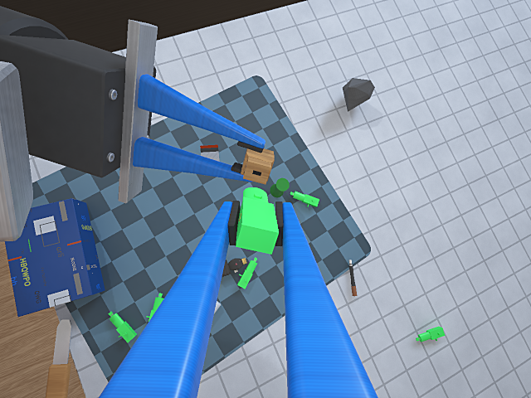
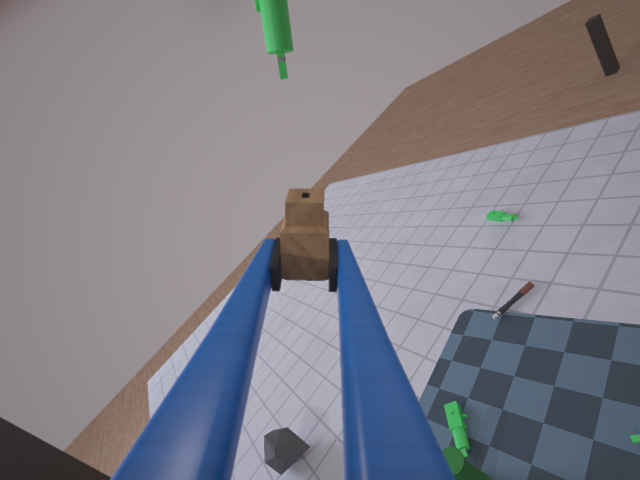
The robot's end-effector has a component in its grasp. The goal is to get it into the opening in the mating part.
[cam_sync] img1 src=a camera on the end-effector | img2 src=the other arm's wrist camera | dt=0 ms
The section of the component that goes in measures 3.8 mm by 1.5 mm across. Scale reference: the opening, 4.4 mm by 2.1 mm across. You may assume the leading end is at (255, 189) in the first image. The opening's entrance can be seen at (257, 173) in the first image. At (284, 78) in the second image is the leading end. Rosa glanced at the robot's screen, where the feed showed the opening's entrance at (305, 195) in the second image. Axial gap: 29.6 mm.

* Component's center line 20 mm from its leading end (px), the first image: (255, 208)
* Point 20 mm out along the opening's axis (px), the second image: (304, 120)
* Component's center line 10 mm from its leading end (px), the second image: (277, 31)
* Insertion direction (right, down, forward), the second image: [-0.01, 0.90, 0.43]
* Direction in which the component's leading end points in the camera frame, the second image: [0.11, 0.90, 0.41]
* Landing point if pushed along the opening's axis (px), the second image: (288, 196)
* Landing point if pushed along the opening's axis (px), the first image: (256, 164)
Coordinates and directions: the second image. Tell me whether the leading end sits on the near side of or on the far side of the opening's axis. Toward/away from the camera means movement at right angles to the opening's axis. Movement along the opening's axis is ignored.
Near side
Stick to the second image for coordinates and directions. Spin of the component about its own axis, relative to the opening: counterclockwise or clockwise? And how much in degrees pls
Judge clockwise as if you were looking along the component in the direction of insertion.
Unclear from this view: probably between 20° clockwise and 10° counterclockwise. I'd look again from closer, or from another side.
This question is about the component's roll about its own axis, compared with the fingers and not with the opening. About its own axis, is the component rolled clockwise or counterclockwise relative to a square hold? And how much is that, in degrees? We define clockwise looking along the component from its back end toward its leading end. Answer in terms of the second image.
Hard to tell from this view: probably between 20° clockwise and 10° counterclockwise. A closer look or another angle would help.
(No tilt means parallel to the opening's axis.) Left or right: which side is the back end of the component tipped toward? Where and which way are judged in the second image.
Left
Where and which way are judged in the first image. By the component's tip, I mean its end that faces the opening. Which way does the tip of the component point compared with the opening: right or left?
Left
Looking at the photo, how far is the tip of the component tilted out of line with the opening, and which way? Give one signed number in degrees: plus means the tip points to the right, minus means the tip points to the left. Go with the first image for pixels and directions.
-2°
